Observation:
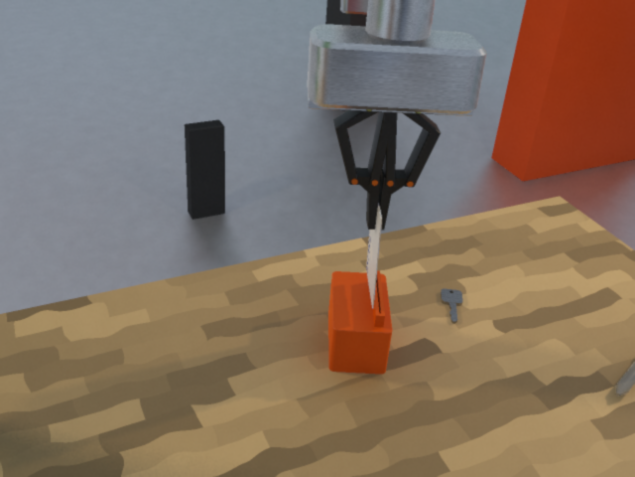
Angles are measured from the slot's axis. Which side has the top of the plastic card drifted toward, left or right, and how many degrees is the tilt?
Left, 2°
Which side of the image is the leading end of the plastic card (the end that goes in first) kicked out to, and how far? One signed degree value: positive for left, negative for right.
-2°
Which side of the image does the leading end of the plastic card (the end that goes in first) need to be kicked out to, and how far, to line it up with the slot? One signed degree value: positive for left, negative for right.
2°
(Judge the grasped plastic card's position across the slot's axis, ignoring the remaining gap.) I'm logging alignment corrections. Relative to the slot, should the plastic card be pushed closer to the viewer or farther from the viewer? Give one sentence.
It should be pushed closer to the viewer.
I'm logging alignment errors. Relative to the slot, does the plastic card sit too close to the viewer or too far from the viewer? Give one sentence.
It sits too far from the viewer.
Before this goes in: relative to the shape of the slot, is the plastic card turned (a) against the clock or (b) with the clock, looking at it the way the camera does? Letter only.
a
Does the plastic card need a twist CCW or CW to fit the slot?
It needs a 2° twist CW.
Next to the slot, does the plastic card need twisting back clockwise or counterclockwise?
clockwise
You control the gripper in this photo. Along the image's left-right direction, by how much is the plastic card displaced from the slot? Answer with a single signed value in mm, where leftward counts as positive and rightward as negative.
+7 mm
